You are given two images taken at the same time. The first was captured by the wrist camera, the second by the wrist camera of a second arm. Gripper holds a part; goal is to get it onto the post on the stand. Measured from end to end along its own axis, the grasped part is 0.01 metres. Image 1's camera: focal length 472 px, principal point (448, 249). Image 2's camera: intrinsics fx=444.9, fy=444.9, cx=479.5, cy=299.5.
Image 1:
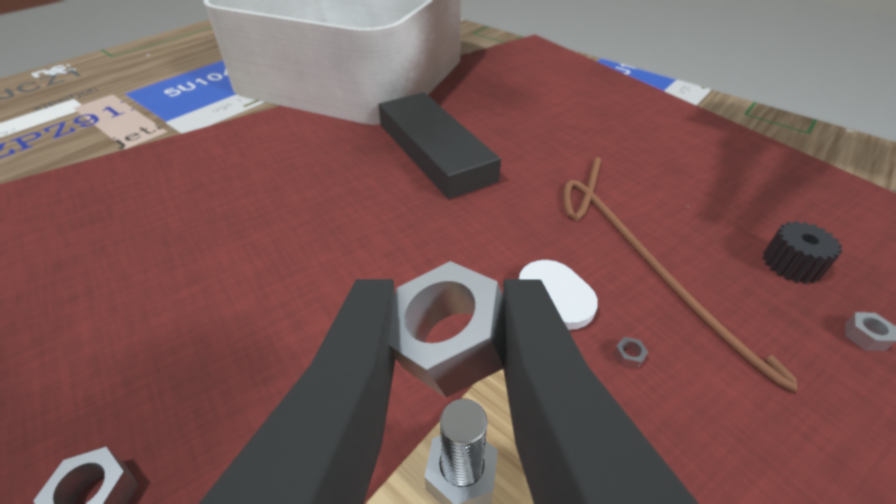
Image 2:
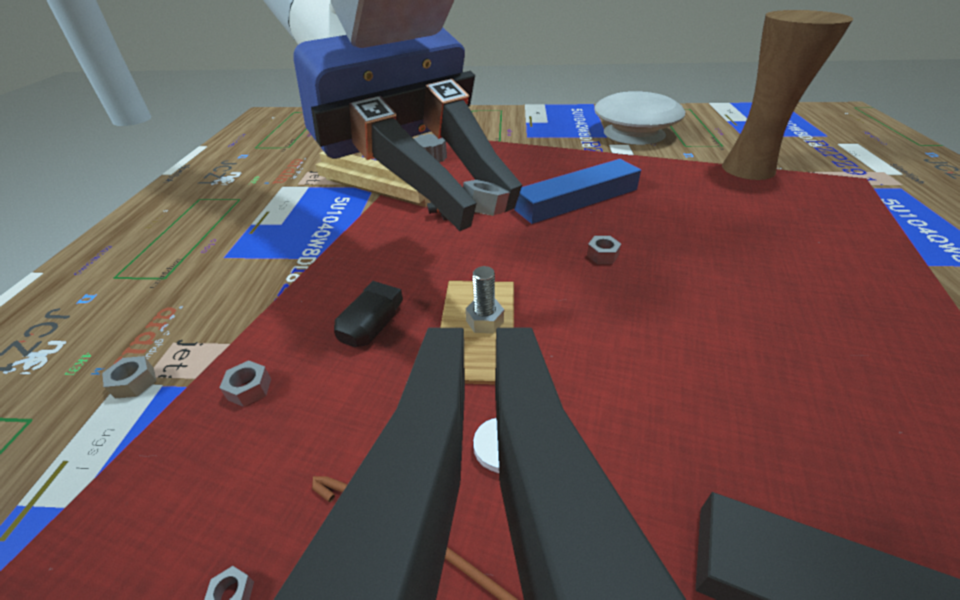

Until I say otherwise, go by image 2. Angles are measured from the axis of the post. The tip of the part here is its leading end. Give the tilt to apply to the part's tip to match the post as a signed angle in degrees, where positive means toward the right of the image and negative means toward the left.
+13°
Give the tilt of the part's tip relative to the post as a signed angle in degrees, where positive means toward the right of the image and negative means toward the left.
-13°
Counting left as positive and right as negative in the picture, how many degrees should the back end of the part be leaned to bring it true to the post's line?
13°
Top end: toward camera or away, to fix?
toward
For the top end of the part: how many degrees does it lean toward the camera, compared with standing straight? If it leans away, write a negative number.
-12°
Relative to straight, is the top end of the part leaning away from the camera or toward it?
It leans 12 degrees away from the camera.
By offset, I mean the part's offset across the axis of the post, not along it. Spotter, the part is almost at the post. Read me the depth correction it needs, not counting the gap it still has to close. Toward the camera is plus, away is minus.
+4 mm
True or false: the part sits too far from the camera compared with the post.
True
